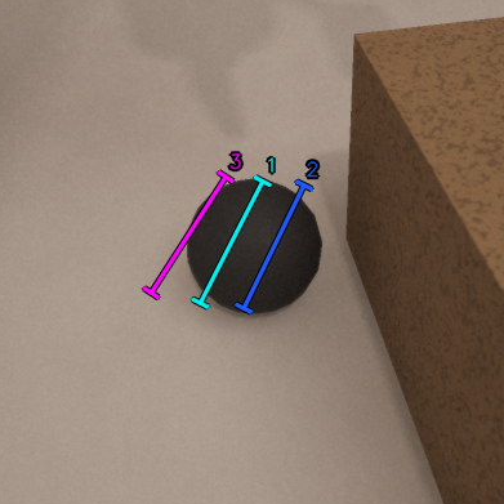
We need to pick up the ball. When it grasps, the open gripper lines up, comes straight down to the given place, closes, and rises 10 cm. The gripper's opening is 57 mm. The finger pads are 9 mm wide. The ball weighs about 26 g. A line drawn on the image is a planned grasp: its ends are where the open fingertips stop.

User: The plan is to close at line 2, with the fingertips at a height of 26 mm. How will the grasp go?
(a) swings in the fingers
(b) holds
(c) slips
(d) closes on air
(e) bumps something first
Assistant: b
